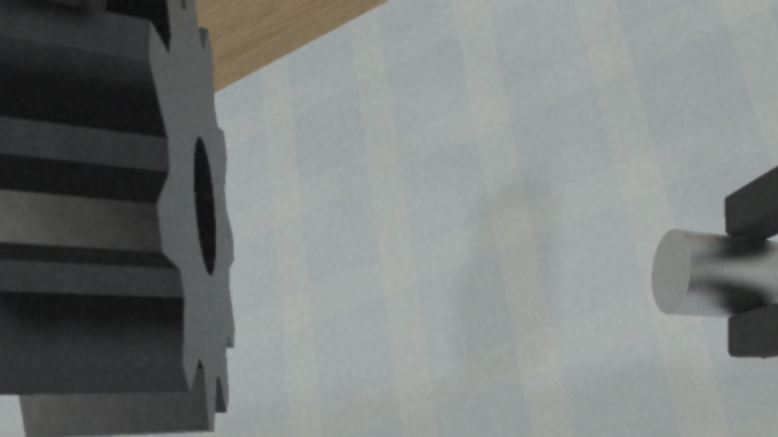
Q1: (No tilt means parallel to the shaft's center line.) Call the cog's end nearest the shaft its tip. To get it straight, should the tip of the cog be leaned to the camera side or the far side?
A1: Lean it 3° to the camera side.
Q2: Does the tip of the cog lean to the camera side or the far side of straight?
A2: It leans to the far side, by 3°.
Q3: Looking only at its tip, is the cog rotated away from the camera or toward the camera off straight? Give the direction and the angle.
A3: Away from the camera, 3°
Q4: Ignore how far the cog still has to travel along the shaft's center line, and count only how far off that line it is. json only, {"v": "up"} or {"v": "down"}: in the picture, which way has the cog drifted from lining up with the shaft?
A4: {"v": "up"}
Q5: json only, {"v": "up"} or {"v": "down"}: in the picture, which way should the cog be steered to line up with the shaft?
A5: {"v": "down"}
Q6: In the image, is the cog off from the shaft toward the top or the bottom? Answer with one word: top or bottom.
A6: top
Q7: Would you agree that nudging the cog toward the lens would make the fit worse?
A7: Yes
